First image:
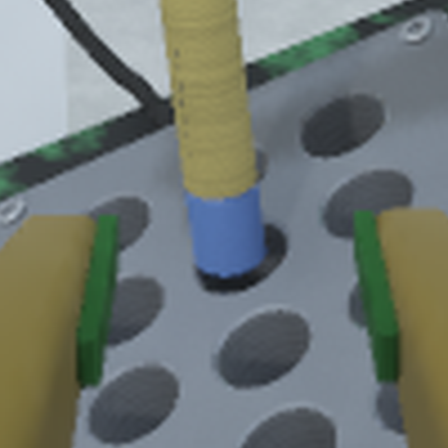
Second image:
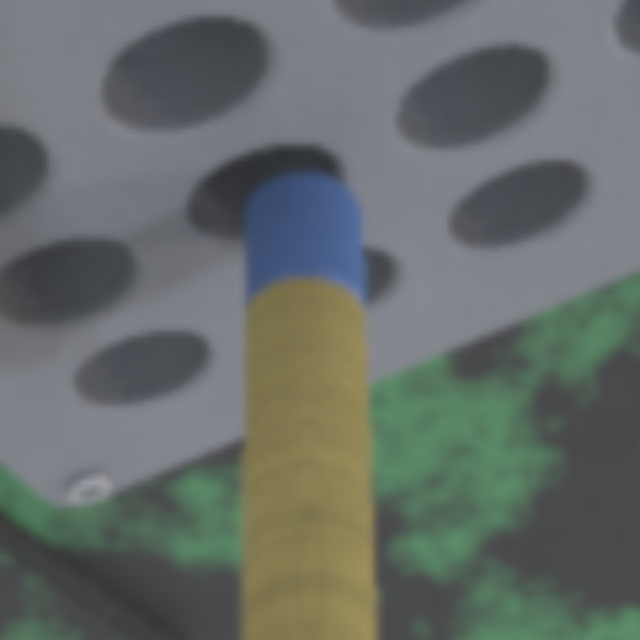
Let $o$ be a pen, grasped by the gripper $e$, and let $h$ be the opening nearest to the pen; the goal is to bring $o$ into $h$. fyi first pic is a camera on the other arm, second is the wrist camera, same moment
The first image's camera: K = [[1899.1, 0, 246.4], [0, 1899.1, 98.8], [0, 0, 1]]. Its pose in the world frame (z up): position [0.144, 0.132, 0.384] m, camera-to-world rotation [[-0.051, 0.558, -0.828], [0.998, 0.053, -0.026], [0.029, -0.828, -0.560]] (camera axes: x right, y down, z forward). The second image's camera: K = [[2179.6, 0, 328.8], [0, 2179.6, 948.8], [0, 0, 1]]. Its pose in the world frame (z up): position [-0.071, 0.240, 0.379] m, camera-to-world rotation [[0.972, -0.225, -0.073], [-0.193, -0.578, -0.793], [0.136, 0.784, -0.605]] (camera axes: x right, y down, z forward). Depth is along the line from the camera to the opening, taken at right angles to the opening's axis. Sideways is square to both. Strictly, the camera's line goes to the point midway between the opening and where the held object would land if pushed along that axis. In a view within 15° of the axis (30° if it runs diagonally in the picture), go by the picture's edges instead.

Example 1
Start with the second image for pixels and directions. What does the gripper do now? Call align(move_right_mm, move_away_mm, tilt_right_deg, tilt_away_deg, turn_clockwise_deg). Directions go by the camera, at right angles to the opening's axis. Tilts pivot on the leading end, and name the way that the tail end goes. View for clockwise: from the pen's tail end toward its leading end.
align(-2.9, -0.9, 12, 17, 0)
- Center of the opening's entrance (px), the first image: (241, 255)
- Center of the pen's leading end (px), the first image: (231, 261)
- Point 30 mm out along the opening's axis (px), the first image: (155, 108)
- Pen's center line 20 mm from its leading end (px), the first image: (215, 140)
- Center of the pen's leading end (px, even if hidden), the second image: (303, 210)
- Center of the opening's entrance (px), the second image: (264, 198)
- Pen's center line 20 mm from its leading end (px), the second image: (306, 380)
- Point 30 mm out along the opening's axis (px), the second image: (361, 496)
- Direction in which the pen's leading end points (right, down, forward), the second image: [-0.02, -0.88, 0.47]
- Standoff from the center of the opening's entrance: 1.9 mm
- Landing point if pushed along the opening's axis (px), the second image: (297, 192)
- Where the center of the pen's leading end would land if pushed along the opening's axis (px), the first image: (236, 270)

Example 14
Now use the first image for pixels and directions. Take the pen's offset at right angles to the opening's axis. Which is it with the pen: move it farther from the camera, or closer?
Move it farther from the camera, 2.5 mm.
